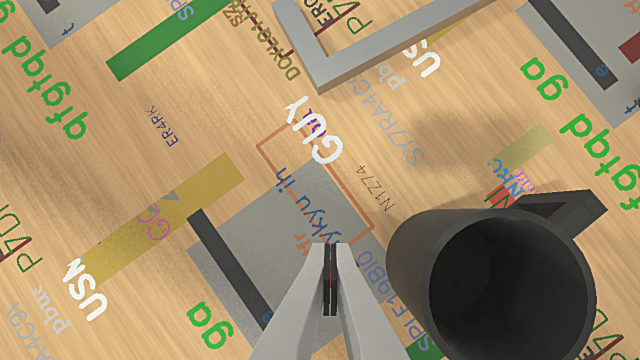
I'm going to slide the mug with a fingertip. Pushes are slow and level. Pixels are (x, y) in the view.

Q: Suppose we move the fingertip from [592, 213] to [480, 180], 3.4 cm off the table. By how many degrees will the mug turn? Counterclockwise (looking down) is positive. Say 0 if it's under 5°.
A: 46
